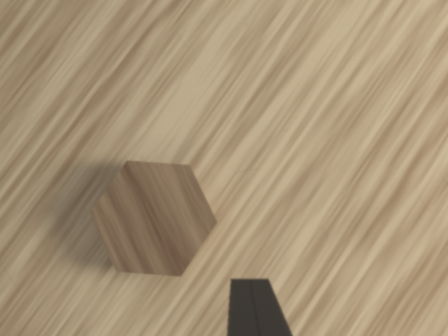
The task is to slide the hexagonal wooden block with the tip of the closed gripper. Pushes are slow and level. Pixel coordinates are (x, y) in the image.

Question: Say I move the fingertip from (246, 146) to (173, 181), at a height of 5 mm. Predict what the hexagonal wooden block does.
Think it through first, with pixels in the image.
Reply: In the image, it goes mostly left.
The center of mass is at (155, 217).
The push's line passes above the center of mass.
Pushing left, above the center of mass, turns it counterclockwise.
Answer: It slides, and turns counterclockwise by about 10° (seen from above).
